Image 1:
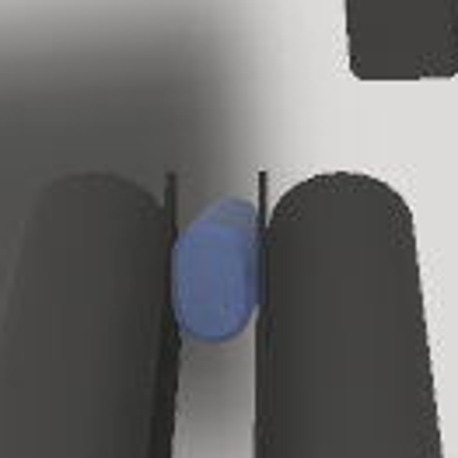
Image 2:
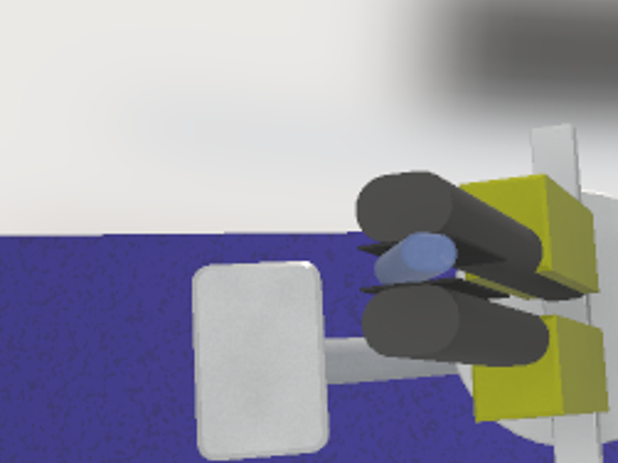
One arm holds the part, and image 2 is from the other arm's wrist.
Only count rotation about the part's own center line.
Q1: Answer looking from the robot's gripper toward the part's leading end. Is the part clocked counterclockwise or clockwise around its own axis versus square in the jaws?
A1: Counterclockwise

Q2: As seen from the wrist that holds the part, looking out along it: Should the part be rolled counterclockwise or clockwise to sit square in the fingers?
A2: Clockwise

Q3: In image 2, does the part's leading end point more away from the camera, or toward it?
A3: Toward
